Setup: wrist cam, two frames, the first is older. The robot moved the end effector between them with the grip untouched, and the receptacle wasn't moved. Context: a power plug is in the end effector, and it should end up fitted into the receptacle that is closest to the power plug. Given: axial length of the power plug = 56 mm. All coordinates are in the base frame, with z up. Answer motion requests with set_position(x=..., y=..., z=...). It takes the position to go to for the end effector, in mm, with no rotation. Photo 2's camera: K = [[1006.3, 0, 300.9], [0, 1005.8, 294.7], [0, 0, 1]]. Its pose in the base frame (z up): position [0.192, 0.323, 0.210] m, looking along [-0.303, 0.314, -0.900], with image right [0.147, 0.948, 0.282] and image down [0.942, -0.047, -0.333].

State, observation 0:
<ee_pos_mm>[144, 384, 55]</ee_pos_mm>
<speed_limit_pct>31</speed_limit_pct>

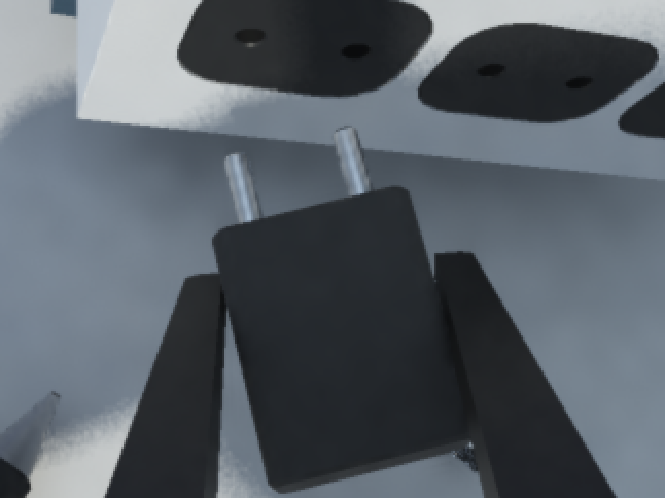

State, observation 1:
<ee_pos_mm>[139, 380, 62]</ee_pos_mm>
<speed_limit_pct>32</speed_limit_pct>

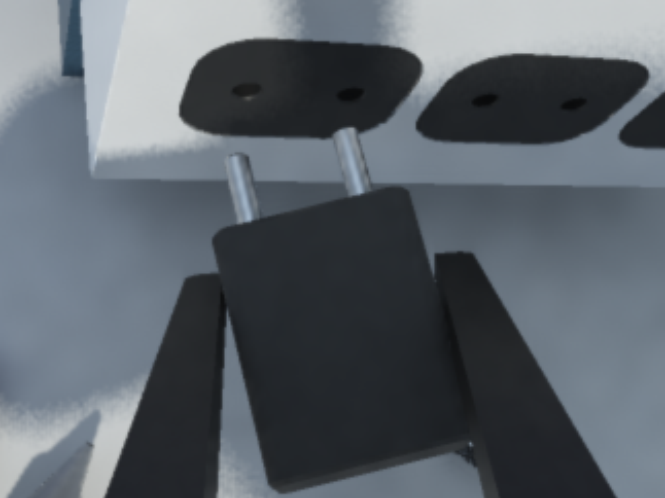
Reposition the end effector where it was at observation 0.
set_position(x=144, y=384, z=55)

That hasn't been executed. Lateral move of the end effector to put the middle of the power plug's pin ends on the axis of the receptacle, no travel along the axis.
set_position(x=139, y=383, z=62)
